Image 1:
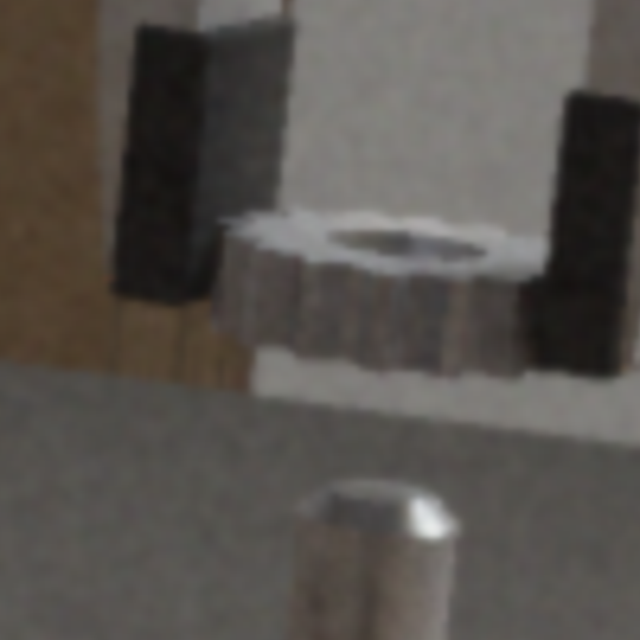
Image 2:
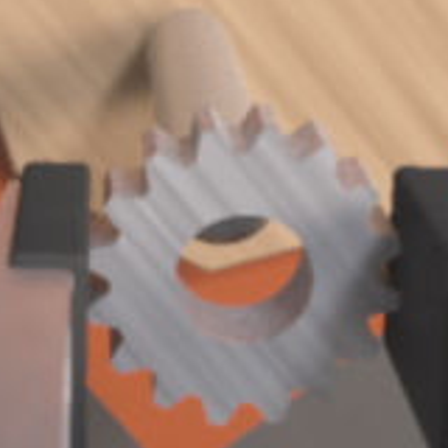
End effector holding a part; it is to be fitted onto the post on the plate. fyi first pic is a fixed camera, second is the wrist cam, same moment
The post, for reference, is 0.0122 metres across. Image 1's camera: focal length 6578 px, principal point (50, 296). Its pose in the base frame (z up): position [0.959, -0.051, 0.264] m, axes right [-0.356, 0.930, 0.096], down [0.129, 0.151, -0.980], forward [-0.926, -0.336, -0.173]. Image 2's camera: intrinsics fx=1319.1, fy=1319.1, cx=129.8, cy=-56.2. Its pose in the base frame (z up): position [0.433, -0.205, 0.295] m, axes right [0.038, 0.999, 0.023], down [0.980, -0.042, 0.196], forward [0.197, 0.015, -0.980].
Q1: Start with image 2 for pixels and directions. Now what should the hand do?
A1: It's lined up and straight, so guide it straight on.
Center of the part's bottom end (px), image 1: (396, 340)
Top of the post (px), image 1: (380, 491)
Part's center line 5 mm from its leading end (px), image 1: (403, 276)
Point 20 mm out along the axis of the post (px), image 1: (407, 234)
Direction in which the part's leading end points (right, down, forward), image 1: [-0.10, 0.98, 0.17]
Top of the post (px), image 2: (224, 198)
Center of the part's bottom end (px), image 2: (235, 245)
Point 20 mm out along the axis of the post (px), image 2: (244, 284)
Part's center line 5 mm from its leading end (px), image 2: (241, 268)
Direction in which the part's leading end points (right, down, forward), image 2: [-0.02, -0.20, 0.98]
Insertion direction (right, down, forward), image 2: [-0.02, -0.20, 0.98]
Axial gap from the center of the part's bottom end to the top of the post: 12 mm
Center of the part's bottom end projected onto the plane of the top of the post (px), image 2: (224, 198)
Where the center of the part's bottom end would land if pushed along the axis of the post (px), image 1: (380, 491)
